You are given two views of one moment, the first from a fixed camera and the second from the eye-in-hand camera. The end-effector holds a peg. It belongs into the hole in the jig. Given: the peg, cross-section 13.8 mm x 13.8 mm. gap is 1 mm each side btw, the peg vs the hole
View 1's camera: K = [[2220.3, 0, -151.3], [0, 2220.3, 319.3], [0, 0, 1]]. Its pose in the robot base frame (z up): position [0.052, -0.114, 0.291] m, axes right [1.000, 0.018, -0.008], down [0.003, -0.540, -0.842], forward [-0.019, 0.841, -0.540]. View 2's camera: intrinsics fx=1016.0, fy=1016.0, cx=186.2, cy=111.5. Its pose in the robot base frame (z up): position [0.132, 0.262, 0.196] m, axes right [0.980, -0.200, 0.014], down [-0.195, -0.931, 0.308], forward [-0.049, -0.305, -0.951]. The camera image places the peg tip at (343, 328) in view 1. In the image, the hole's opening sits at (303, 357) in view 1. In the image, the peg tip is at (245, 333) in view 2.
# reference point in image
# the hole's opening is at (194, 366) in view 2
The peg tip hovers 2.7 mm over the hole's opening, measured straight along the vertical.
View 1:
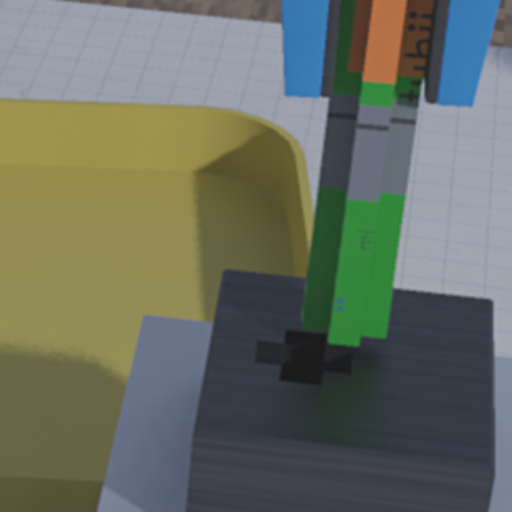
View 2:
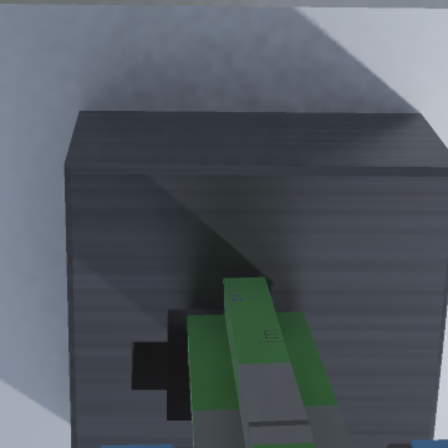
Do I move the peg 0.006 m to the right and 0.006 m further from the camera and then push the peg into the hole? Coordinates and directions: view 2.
Not yet. That move goes the wrong way. Tilt the peg's back end 9 degrees further from the camera, pivoting on its leading end. Roll it 2 degrees clockwise, as seen from its back end. Shift the peg 0.006 m to the left and 0.006 m further from the camera. Then guide it straight in.
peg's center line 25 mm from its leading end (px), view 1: (361, 187)
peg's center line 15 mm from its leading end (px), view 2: (256, 386)
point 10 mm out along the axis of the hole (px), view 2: (196, 413)
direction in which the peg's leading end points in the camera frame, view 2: [-0.02, -0.16, 0.99]
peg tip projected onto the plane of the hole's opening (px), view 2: (244, 322)
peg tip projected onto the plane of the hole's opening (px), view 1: (341, 341)
